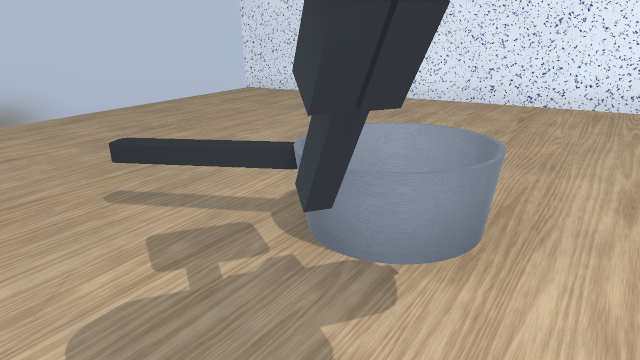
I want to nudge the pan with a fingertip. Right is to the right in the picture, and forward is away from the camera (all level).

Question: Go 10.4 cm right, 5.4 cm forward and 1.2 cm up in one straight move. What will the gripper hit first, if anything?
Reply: The pan
